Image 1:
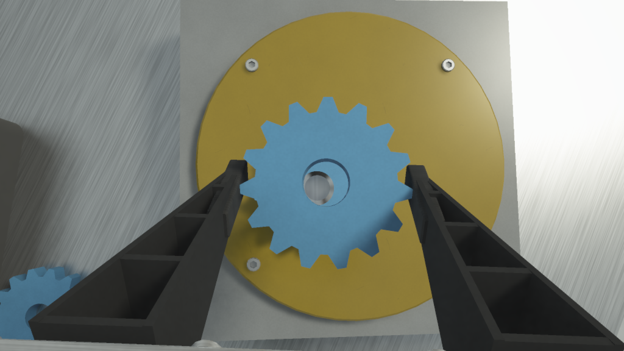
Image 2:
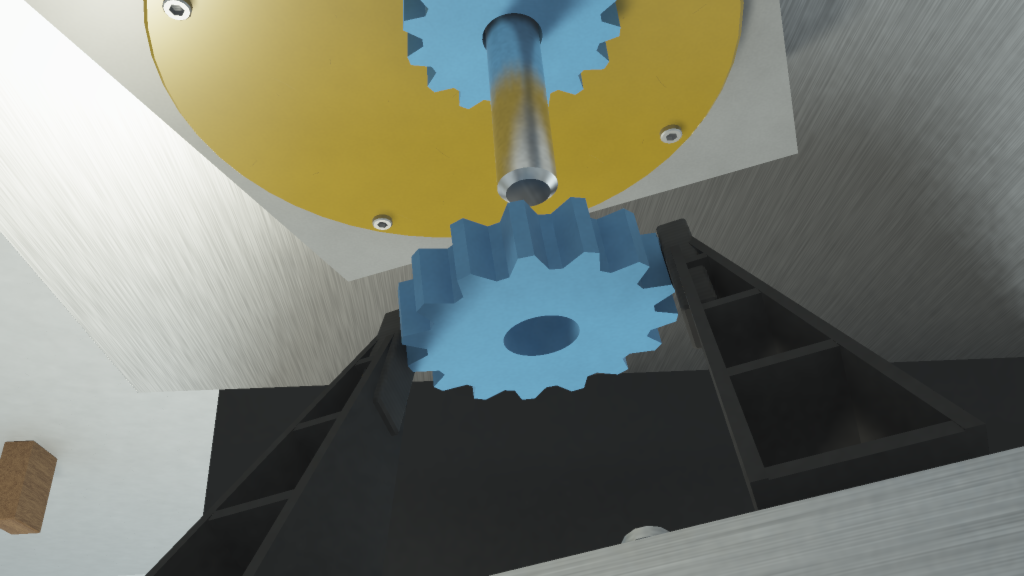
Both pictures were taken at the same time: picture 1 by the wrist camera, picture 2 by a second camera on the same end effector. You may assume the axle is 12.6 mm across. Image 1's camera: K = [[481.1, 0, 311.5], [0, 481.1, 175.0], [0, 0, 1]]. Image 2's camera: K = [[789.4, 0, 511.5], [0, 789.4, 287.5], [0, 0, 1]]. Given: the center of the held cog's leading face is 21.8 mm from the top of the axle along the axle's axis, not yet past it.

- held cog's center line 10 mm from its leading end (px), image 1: [325, 182]
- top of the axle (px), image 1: [317, 187]
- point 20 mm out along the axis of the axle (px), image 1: [321, 184]
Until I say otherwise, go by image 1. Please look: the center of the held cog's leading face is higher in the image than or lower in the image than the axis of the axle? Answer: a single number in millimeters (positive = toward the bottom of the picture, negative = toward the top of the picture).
-0.1
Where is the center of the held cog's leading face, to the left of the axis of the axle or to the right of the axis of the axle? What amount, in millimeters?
right, 1.2 mm
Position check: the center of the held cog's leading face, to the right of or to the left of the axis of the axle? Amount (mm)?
right, 1.2 mm
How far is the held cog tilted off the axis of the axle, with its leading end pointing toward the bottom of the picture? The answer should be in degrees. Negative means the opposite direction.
-1
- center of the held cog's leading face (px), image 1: [325, 183]
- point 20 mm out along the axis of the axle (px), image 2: [536, 275]
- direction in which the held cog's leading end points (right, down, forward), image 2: [-0.14, -0.82, 0.55]
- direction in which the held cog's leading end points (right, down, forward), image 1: [0.03, 0.06, 1.00]
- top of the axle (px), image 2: [528, 193]
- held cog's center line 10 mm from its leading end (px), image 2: [540, 329]
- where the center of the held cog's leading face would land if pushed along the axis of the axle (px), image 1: [320, 187]
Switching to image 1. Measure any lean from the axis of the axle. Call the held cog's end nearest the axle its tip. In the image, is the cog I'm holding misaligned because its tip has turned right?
Yes
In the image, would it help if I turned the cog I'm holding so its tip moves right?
No
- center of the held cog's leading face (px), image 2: [531, 284]
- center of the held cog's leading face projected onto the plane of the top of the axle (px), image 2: [523, 195]
